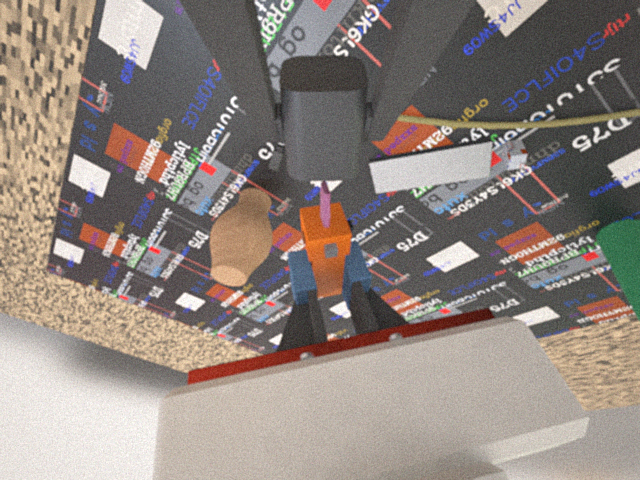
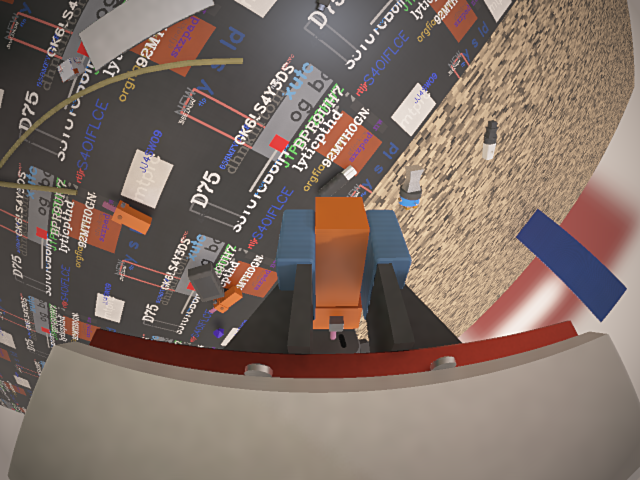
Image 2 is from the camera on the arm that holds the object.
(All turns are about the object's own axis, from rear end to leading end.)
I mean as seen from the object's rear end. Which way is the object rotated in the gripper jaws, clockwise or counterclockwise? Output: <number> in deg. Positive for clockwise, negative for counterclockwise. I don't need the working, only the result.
0
